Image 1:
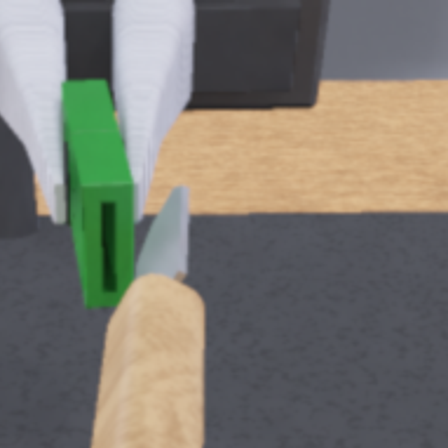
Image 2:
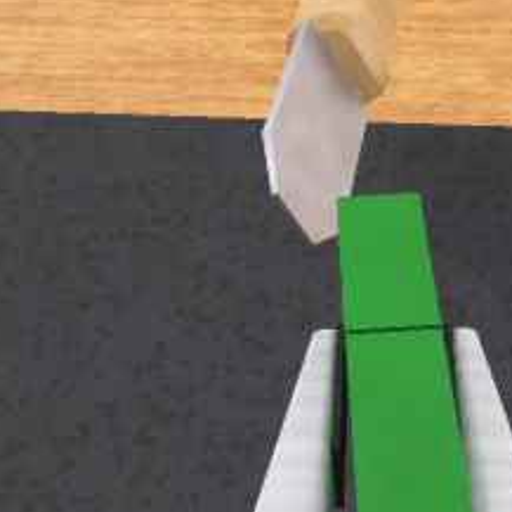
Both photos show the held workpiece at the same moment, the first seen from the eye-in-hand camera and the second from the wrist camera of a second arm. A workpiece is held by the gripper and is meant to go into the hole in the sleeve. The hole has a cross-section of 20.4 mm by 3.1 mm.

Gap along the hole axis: 2 mm
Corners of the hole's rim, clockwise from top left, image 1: (100, 201), (115, 201), (116, 292), (102, 293)
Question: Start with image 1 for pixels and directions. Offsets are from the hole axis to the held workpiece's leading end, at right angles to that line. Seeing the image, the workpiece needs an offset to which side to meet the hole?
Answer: The left
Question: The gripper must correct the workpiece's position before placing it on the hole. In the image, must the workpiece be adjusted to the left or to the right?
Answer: To the left
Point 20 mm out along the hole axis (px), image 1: (120, 299)
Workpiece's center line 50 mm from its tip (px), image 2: (344, 37)
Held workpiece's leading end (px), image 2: (293, 220)
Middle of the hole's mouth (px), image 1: (108, 248)
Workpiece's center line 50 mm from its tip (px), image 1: (153, 349)
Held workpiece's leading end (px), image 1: (163, 208)
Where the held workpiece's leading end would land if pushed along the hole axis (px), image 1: (162, 203)
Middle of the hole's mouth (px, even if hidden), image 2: (379, 275)
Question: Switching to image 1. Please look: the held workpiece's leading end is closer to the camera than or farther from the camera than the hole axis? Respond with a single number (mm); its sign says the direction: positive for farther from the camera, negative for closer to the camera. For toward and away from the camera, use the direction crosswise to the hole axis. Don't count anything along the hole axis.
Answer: -6
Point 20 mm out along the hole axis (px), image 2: (370, 189)
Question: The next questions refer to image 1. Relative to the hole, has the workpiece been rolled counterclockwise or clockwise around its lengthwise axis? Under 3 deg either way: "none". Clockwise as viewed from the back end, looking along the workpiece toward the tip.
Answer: Clockwise
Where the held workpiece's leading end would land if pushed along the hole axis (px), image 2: (293, 228)
